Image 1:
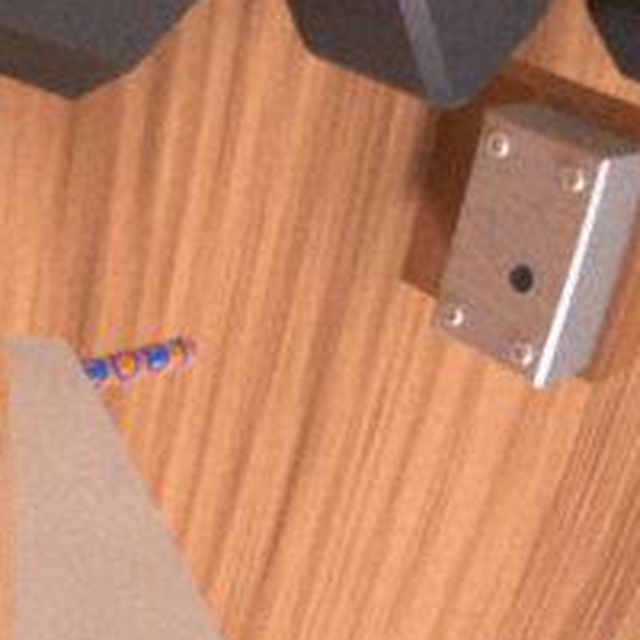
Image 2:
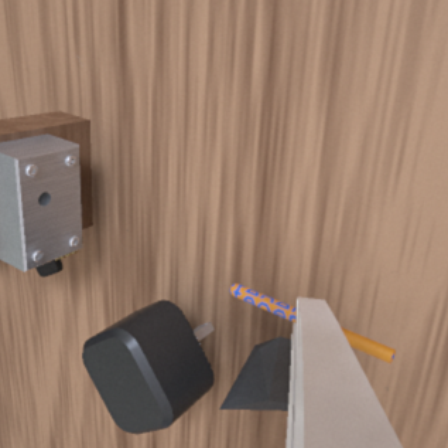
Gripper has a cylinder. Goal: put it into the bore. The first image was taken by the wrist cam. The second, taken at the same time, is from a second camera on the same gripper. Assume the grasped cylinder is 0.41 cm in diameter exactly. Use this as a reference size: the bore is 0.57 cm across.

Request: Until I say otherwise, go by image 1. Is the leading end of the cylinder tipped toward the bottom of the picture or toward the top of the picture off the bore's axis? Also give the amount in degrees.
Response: 0 degrees
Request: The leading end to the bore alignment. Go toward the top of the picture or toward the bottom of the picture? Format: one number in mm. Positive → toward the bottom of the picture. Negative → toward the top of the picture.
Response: 3
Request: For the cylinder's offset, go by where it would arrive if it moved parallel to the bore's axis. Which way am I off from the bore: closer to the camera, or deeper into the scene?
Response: Closer to the camera.
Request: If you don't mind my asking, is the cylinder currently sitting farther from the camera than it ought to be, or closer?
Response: closer
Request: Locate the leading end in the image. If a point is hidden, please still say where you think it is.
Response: (192,349)
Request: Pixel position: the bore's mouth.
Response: (521,278)
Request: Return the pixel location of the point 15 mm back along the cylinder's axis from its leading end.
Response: (109,369)
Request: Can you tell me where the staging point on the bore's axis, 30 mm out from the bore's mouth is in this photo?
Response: (431,305)
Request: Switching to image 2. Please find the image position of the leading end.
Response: (231,287)
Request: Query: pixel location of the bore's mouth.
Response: (44,199)
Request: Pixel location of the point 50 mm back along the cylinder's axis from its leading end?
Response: (379,350)
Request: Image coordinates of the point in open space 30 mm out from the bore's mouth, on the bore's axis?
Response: (99,221)
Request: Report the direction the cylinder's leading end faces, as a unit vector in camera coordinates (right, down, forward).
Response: [-0.85, -0.29, 0.44]
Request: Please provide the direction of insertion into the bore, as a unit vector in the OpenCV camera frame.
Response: [-0.85, -0.29, 0.44]
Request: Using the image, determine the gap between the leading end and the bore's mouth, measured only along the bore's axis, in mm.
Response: 89 mm
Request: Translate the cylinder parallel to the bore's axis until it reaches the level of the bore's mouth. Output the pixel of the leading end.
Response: (45,208)
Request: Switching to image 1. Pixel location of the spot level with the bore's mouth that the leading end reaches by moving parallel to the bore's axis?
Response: (527,259)
